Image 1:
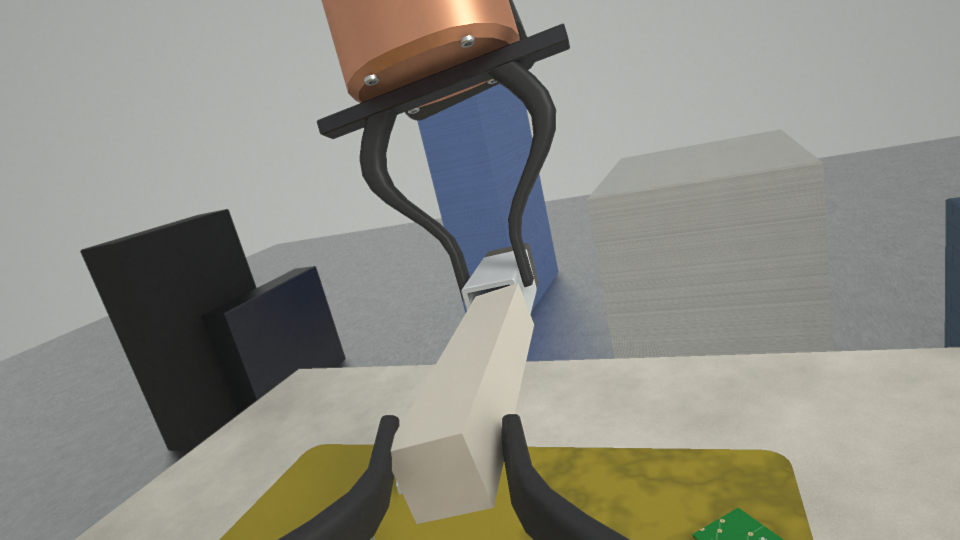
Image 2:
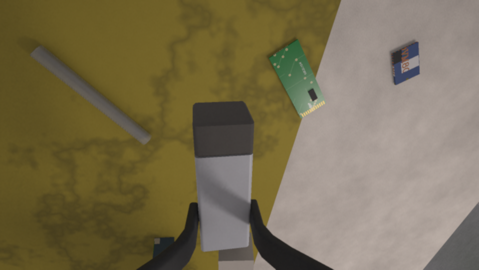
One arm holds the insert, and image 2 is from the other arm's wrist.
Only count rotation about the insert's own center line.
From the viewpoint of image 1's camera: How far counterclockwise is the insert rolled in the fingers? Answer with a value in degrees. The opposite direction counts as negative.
22
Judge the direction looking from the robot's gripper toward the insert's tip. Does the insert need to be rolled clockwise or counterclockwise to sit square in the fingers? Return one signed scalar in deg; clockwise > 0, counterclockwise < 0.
22
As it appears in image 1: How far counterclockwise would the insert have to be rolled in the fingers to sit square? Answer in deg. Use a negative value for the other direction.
-22
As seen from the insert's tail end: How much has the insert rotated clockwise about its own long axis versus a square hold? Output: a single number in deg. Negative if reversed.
-22
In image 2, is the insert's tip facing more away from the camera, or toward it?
toward
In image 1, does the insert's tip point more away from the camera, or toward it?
away
